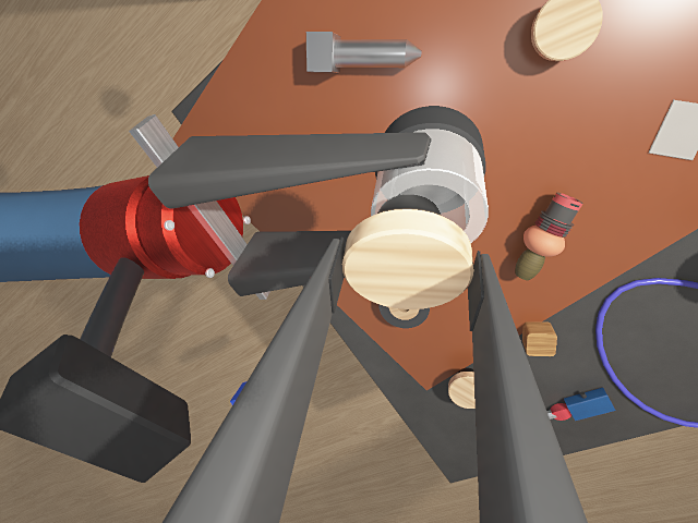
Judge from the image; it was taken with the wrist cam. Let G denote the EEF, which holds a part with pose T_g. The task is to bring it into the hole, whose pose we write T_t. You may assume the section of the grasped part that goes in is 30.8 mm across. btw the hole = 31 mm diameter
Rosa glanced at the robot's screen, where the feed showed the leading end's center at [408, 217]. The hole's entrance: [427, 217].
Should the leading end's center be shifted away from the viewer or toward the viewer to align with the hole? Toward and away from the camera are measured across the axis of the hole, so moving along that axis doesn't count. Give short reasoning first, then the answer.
Leading end at [408, 217], hole at [427, 217]
Gap along the axis ≈ 3.0 mm
Pushed straight in, it lands at [409, 212]
Its miss has a component of 4.7 px toward the viewer
Scale that way ≈ 2.0 px/mm
Offset = 4.7 / 2.0 = 2.4 mm
Final answer: away
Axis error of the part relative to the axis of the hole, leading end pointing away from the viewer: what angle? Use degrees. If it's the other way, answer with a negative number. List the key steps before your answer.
If it were straight, the part would be seen about 41° from end-on
It's seen about 44° from end-on
Its rear end leans 44 - 41 = 3° away from the viewer, so its leading end points toward the viewer
Final answer: -3
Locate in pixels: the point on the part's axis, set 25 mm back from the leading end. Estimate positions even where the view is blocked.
[406, 270]
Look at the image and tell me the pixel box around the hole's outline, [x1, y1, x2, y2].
[387, 184, 469, 246]
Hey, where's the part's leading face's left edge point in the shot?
[378, 217]
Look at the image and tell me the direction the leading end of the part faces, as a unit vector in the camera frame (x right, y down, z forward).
[0.14, -0.77, 0.62]
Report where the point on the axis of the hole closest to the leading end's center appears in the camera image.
[427, 223]
